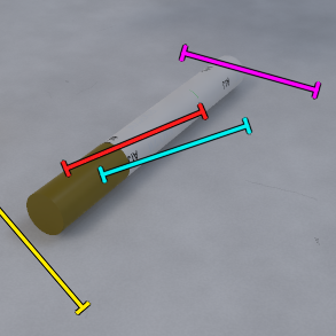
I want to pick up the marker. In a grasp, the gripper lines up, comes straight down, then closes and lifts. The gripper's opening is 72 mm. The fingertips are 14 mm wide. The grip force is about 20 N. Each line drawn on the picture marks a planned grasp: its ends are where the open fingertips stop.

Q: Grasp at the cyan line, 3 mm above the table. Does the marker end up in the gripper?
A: No.
